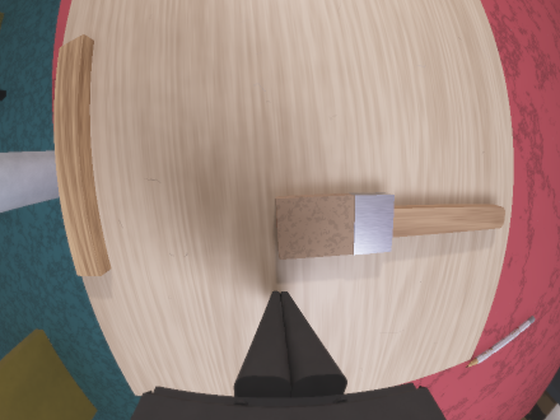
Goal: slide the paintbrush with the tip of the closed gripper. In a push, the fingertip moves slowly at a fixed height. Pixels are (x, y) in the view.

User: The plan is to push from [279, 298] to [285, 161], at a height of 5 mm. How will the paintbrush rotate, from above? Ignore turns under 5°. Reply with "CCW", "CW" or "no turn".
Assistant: CW
